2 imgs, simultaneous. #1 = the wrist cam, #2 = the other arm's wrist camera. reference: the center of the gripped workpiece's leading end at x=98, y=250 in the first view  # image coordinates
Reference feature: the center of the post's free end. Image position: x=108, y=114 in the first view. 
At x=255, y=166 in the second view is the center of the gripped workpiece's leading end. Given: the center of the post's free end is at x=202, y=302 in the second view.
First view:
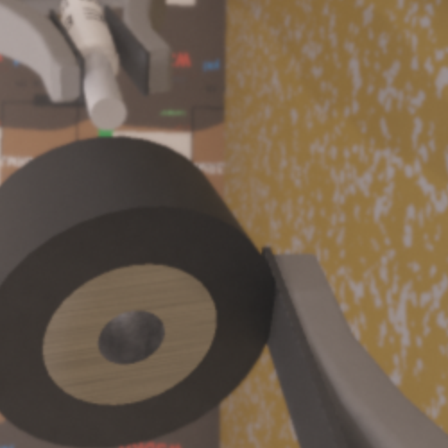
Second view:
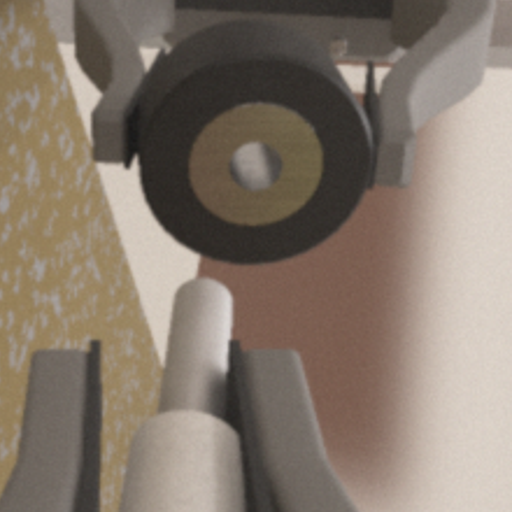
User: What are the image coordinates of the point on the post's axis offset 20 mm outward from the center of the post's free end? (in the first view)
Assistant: x=120, y=159

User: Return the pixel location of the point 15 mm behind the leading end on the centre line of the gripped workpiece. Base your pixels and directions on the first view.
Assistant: x=122, y=313

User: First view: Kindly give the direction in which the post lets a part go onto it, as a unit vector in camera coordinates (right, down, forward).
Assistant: [-0.10, -0.44, 0.89]

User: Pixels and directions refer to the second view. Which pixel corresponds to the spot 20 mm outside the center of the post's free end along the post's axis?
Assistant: x=209, y=226

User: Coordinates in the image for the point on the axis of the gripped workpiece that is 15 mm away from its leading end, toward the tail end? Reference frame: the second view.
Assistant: x=246, y=132

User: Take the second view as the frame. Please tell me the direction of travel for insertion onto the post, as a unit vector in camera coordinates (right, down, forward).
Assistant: [-0.13, 0.44, -0.89]

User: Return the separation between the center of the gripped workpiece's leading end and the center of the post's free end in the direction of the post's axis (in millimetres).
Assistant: 46 mm

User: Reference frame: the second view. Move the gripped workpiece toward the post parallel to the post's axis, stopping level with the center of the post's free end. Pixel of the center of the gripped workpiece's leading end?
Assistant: x=254, y=319

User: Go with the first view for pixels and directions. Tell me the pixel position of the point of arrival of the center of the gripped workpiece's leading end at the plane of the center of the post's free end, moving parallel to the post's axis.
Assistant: x=76, y=123

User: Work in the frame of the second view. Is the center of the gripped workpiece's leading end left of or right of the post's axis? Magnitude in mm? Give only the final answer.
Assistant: Right, 7 mm

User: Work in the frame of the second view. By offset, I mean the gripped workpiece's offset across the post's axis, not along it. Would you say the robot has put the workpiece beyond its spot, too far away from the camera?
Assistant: Yes

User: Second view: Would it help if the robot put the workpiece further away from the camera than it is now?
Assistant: No

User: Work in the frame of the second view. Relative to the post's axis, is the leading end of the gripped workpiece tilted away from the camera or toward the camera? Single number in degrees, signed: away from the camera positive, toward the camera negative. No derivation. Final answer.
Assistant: -1

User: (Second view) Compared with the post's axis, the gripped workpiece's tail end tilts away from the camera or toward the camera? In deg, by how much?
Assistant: Away, 1 deg

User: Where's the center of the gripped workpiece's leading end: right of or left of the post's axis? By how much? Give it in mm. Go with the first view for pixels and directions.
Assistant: Left, 7 mm

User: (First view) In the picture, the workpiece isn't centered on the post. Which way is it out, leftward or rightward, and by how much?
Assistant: Leftward, 7 mm
